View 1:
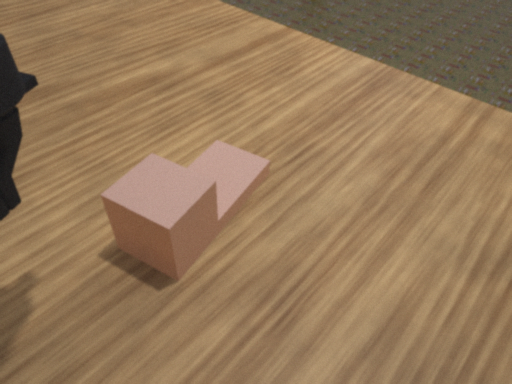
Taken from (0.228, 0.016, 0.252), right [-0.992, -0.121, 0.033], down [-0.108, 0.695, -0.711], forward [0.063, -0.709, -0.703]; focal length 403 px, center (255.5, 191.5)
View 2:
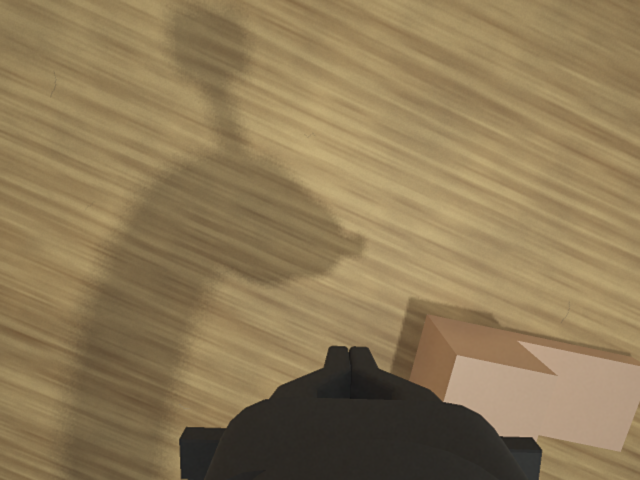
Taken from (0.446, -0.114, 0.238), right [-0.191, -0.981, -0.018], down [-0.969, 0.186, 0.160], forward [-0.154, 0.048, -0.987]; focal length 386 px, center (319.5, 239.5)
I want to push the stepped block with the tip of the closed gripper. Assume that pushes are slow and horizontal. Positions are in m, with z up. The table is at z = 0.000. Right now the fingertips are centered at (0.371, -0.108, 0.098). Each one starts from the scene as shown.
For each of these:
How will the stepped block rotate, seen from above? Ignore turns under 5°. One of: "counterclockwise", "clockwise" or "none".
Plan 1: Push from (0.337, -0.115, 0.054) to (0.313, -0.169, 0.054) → none
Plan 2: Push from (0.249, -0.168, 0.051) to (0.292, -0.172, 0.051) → clockwise
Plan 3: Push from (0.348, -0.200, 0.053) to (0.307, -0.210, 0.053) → clockwise
